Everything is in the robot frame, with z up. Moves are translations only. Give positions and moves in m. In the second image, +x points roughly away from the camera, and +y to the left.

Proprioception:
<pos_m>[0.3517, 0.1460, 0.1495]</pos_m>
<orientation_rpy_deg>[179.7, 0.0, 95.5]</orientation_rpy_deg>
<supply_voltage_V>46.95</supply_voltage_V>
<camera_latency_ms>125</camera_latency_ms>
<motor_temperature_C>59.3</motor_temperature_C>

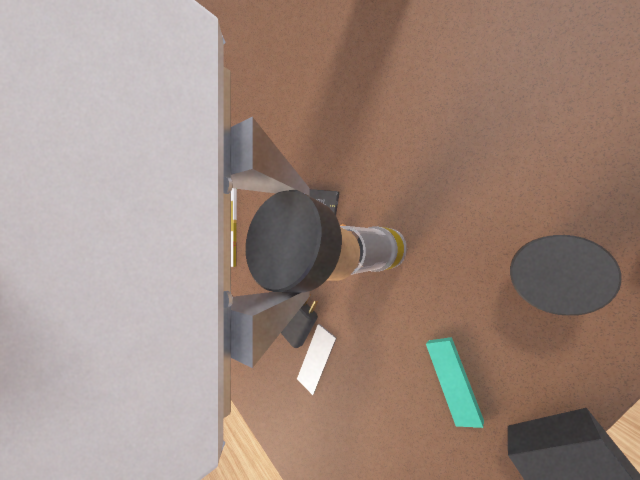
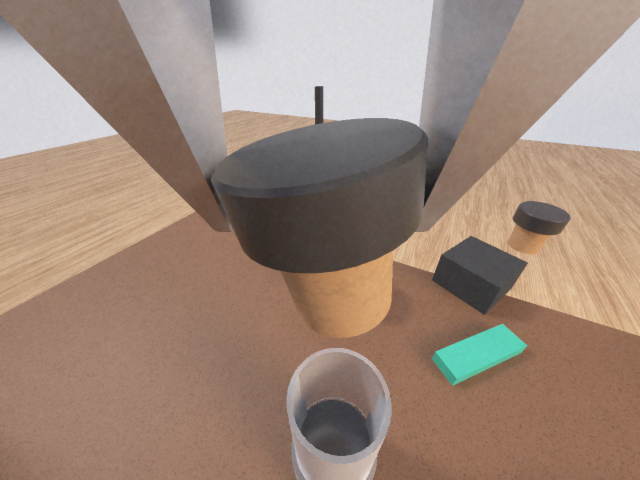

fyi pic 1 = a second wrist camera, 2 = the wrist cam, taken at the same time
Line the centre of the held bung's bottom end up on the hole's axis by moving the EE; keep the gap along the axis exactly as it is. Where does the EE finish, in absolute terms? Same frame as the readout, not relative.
[0.3358, 0.1454, 0.1495]
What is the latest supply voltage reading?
46.95 V
